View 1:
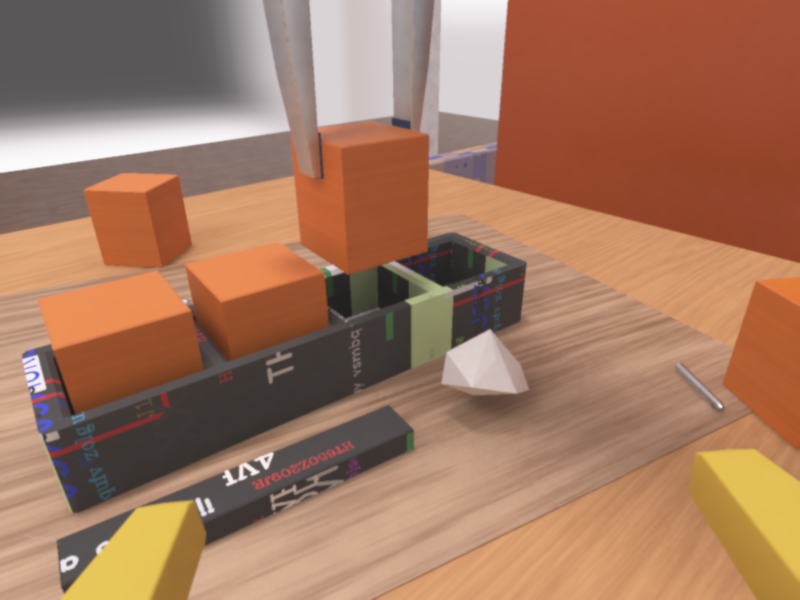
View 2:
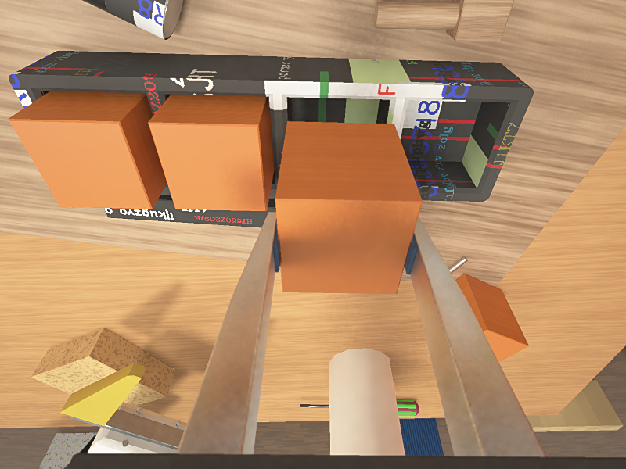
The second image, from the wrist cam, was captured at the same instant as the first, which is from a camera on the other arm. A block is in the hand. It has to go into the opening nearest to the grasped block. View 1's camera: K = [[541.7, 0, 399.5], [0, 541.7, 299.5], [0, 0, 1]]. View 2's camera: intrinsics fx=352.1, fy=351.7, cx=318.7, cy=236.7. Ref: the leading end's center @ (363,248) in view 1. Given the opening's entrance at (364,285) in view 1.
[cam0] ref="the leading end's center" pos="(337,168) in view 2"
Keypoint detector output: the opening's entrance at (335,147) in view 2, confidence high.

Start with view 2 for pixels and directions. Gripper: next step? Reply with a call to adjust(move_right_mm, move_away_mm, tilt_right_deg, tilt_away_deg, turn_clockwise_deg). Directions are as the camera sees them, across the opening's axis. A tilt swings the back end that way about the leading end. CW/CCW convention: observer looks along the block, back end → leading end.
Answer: adjust(-0.2, 0.0, 0, 0, 0)
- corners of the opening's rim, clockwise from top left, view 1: (299,281), (376,259), (431,289), (348,317)
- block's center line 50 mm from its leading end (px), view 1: (358,137)
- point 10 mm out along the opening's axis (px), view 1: (363,265)
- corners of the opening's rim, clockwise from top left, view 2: (286,98), (391,101), (377,188), (289,186)
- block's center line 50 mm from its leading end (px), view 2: (343,248)
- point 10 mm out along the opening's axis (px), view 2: (336,158)
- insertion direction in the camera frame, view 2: [0.00, -0.67, 0.74]
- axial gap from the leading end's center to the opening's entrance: 18.5 mm
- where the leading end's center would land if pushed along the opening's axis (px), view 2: (336,147)
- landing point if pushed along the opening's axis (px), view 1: (364,285)
